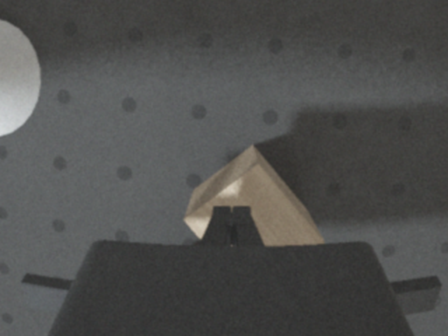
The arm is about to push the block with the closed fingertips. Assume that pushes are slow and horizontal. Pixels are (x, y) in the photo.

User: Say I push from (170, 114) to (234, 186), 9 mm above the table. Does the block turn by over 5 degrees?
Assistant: No
